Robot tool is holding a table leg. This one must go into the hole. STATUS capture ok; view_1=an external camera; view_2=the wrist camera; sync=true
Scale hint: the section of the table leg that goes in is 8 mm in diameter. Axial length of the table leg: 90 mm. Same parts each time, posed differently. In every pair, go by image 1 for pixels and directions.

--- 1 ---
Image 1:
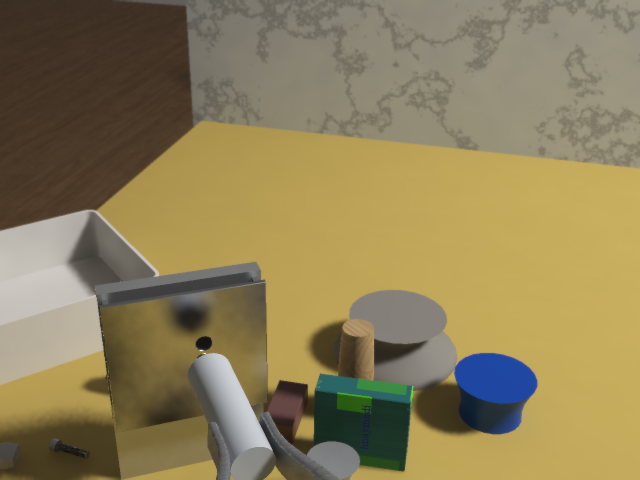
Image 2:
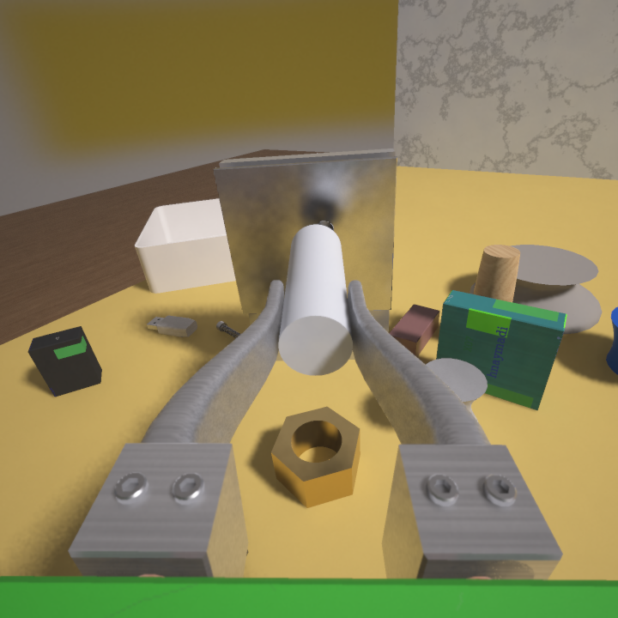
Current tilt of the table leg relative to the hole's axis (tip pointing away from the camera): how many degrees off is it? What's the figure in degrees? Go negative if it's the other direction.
0.0
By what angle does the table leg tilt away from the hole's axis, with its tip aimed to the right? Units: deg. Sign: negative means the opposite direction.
-3.5
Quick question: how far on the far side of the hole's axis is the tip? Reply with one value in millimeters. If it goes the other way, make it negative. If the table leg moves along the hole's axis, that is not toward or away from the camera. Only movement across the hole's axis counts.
-1.5
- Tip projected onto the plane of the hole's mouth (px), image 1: [197, 343]
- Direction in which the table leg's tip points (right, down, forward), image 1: [-0.38, -0.44, 0.82]

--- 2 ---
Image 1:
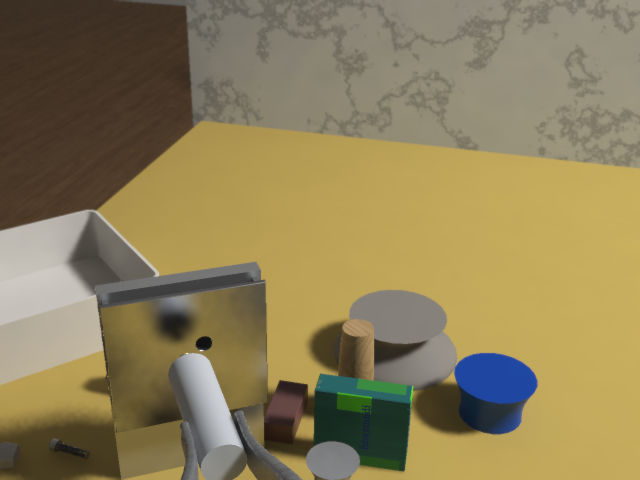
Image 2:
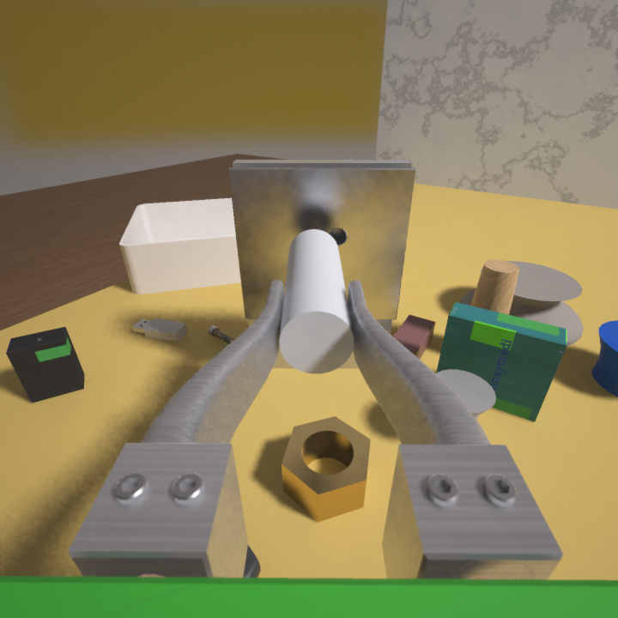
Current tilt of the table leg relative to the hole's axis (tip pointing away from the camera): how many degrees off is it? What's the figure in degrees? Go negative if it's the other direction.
2.1
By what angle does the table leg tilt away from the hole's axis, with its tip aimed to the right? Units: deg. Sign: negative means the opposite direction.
-1.5
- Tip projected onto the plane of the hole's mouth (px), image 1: [181, 348]
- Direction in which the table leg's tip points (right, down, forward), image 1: [-0.34, -0.42, 0.84]

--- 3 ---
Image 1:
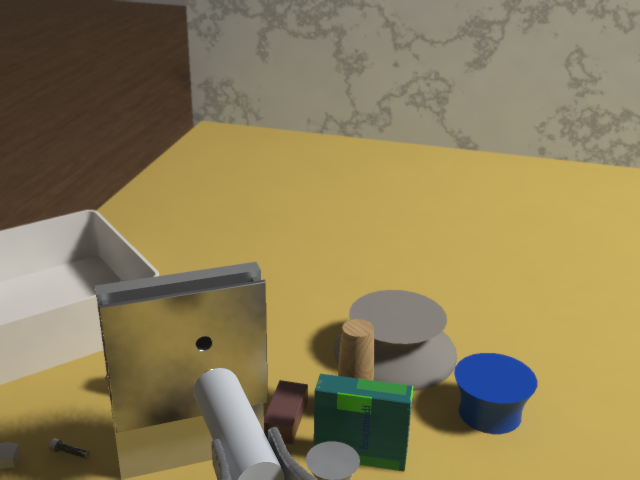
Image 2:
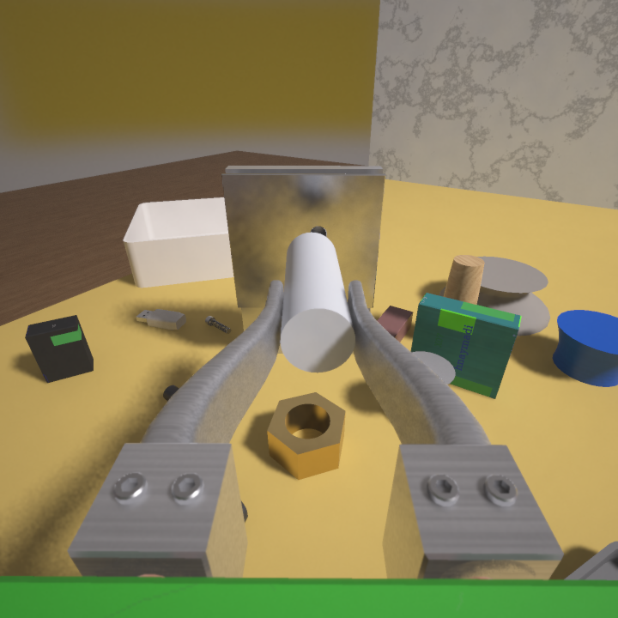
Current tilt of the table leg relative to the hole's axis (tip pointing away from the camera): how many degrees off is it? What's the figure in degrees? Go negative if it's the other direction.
3.9
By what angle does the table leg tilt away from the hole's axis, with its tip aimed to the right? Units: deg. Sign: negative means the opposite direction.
-3.1
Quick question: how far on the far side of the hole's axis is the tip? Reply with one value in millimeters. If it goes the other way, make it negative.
-6.3
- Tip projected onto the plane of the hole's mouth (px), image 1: [196, 336]
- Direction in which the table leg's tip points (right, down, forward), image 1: [-0.36, -0.38, 0.85]

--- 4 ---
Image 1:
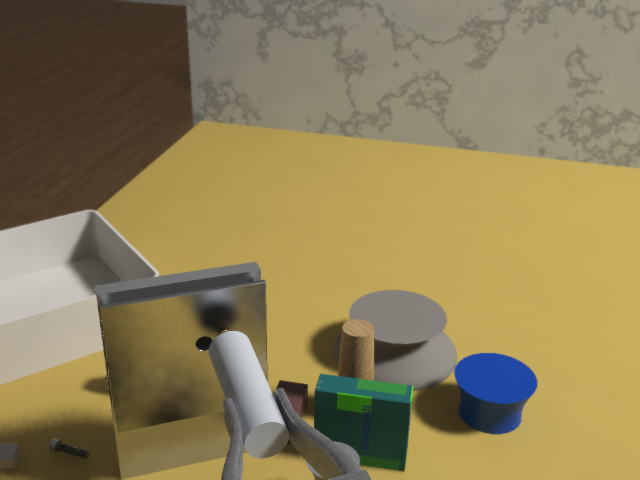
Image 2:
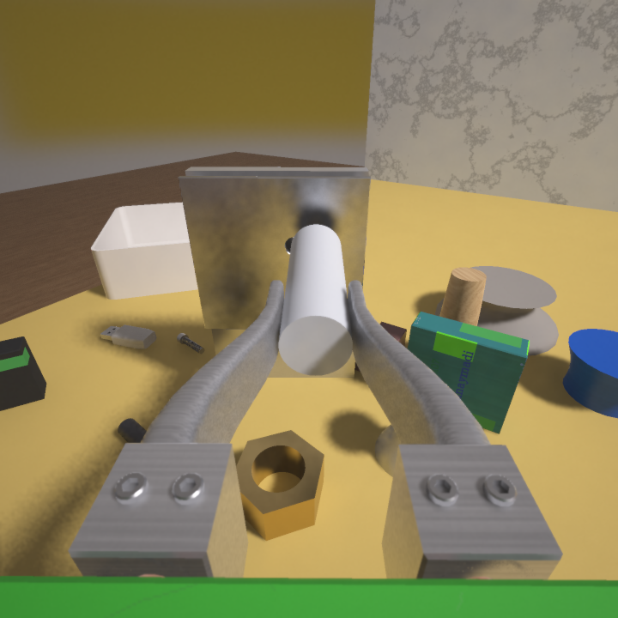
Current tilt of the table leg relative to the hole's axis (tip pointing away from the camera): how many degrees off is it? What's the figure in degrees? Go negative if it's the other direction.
0.0
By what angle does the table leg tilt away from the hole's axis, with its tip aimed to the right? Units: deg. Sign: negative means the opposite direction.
0.0
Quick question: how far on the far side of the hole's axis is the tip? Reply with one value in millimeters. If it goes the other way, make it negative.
-2.3
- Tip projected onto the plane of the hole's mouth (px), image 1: [223, 332]
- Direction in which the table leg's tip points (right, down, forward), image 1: [-0.32, -0.46, 0.83]

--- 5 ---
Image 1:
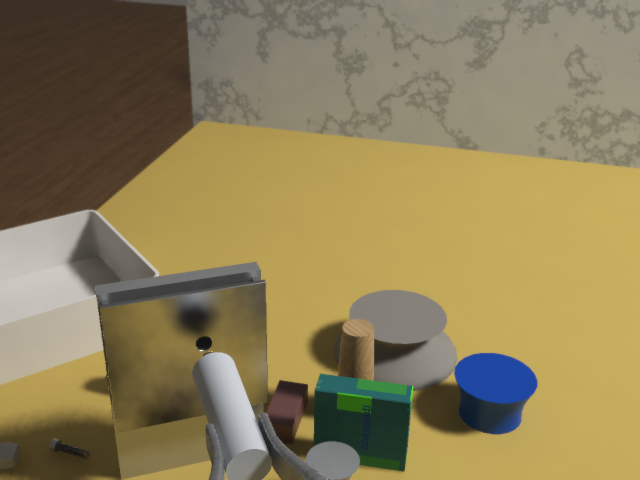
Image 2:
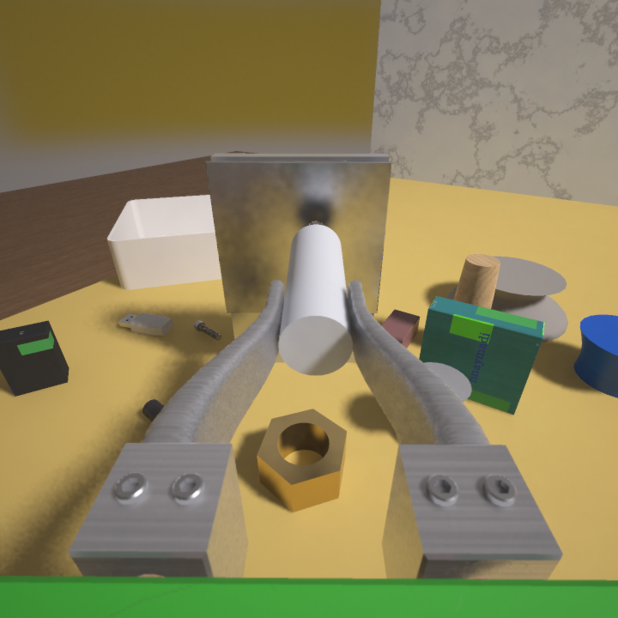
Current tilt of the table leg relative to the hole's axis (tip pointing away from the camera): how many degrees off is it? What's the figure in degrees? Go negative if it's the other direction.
0.0
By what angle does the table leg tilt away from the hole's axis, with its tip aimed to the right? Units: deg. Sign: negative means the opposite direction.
0.0
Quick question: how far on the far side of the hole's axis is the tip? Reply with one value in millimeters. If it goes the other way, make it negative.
0.0
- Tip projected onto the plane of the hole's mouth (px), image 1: [204, 343]
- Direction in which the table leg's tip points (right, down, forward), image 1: [-0.32, -0.46, 0.83]

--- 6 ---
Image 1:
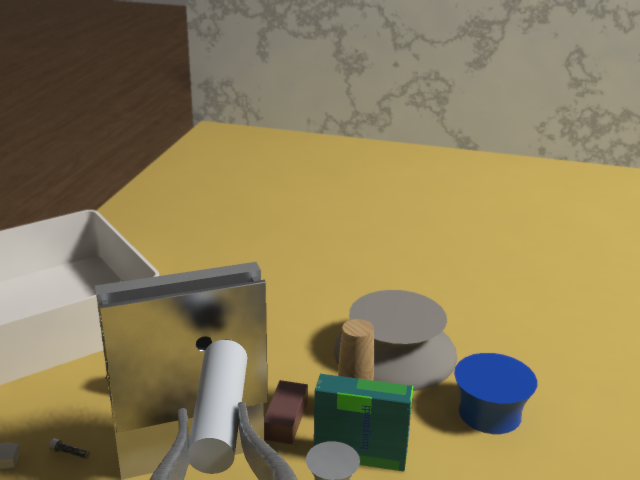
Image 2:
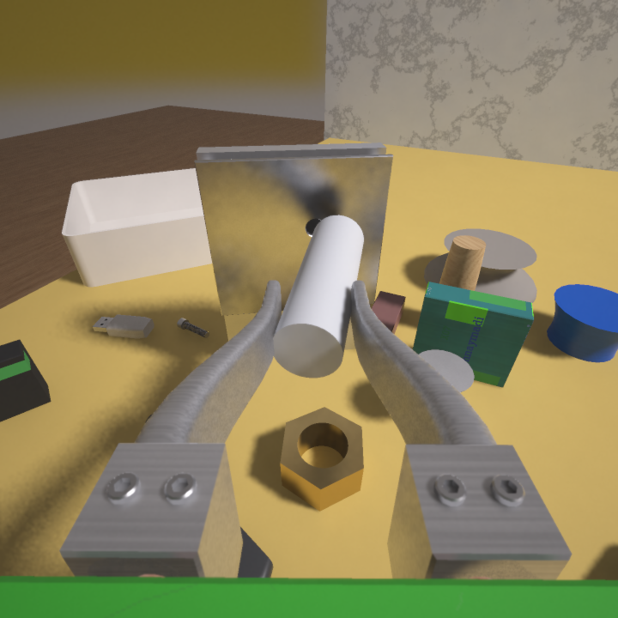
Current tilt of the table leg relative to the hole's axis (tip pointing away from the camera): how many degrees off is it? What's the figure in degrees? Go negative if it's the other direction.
5.1
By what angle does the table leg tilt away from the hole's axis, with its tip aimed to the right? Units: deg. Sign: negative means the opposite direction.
17.3
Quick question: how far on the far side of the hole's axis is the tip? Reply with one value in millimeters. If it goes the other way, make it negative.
-0.4
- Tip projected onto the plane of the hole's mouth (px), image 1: [224, 335]
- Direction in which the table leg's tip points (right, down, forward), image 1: [-0.01, -0.47, 0.88]
